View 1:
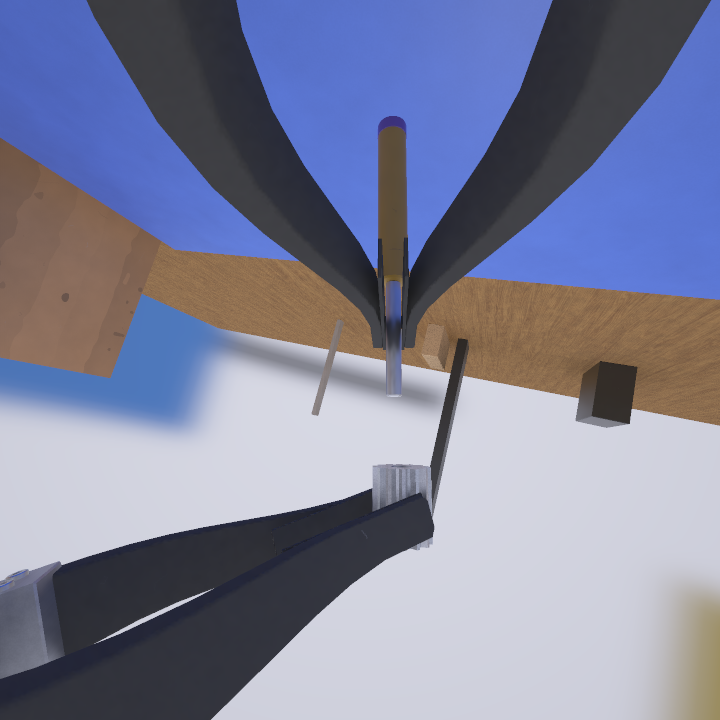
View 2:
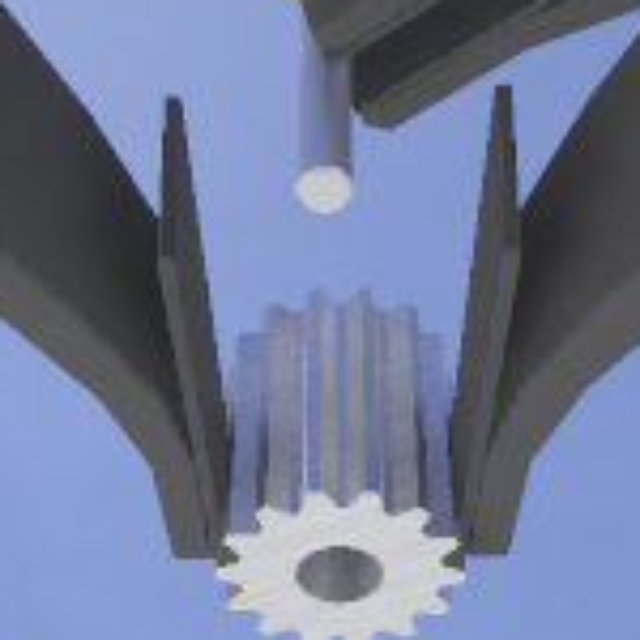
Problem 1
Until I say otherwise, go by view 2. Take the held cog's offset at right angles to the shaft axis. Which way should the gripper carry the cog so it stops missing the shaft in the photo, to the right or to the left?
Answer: It should carry it to the left.
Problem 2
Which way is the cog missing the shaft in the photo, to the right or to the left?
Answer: It's missing it to the right.
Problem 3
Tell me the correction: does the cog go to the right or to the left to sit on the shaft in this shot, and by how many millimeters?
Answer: To the left, 1.2 millimeters
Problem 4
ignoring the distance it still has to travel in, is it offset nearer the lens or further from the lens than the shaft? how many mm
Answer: further from the lens, 1.8 mm
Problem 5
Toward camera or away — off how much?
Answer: 1.8 mm away from the camera.
